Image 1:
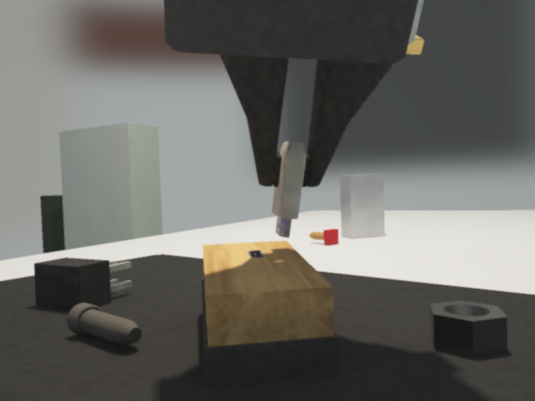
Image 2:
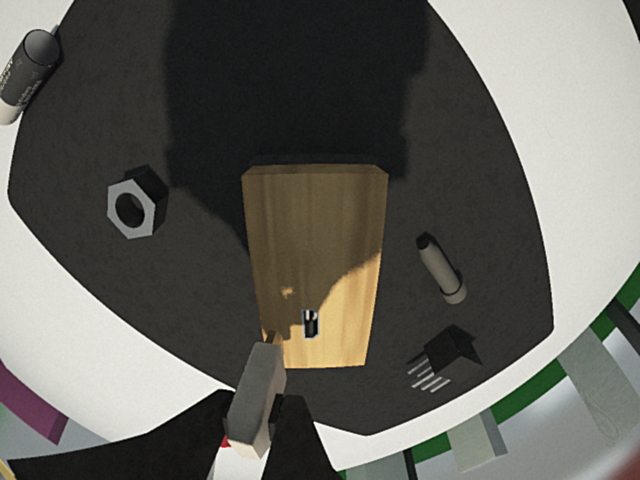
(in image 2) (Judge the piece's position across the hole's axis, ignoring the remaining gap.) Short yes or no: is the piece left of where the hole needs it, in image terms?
Yes

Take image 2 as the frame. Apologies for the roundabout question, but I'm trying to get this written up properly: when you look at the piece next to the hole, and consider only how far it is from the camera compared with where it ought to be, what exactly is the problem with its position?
It's too far from the camera

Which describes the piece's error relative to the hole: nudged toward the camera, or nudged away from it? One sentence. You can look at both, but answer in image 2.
It's nudged away from the camera.

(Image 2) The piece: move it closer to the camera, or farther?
Closer

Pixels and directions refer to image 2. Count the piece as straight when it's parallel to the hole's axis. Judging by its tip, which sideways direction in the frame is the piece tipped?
Right

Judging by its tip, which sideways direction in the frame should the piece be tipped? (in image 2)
Left
